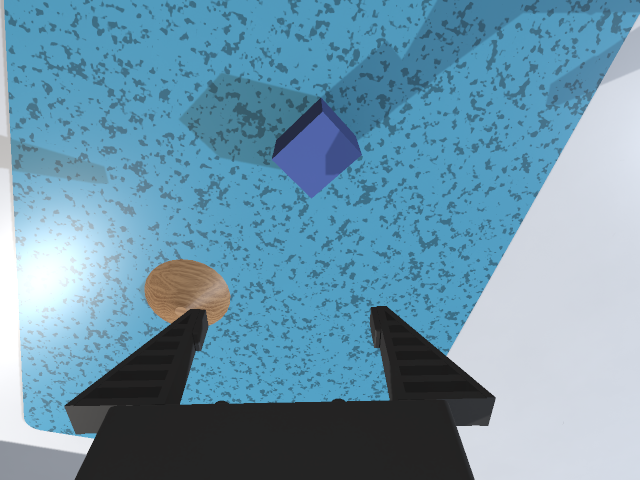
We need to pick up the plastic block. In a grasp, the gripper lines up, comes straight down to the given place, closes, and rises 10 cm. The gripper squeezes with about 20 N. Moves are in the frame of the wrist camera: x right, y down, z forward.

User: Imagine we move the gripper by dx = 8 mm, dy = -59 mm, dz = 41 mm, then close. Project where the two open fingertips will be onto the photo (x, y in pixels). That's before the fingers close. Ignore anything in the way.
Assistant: (243, 187) and (376, 185)

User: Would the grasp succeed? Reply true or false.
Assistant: false

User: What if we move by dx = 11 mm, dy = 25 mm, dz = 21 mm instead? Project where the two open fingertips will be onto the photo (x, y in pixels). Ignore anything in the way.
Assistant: (243, 364) and (389, 361)

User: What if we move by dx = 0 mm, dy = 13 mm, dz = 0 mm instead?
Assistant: (207, 348) and (370, 345)

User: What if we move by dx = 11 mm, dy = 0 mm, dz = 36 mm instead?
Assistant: (248, 305) and (384, 302)
